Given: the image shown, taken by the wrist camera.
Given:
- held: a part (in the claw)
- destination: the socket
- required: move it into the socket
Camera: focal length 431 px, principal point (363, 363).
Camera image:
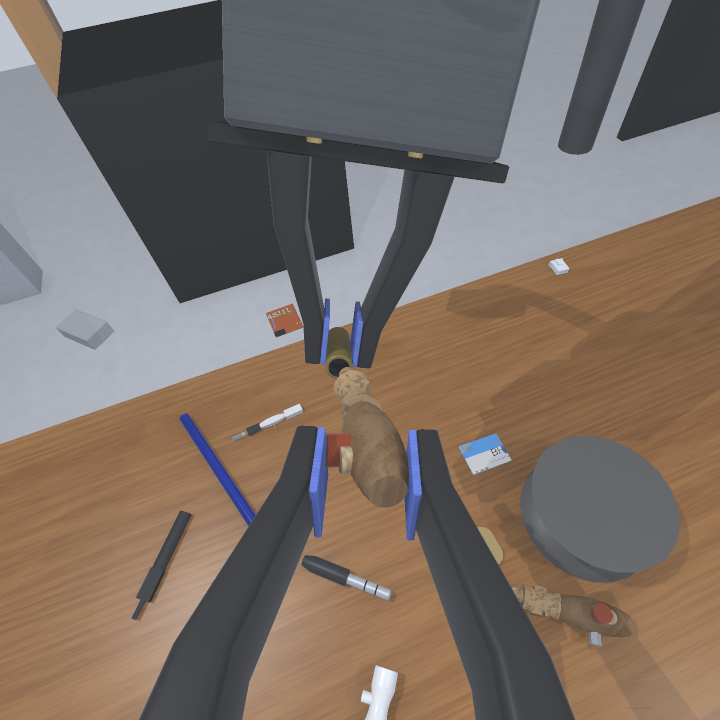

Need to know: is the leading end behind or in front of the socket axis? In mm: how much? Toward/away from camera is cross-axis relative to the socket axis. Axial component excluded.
1.1 mm behind

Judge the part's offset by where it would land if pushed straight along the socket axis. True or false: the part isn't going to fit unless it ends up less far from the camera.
True
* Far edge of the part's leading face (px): (348, 383)

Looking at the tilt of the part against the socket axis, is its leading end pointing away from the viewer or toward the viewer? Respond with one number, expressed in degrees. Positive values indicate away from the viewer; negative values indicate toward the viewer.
+3

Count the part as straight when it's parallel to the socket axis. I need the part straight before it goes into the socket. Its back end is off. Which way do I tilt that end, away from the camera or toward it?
Away from the camera.
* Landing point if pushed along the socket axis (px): (347, 369)

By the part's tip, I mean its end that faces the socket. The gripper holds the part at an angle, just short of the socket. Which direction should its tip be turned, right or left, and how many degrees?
Right, 7 degrees
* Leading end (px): (347, 374)
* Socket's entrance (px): (338, 367)
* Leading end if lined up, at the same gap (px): (339, 373)
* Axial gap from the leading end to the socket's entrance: 4.6 mm
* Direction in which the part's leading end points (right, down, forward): [-0.18, -0.41, 0.89]
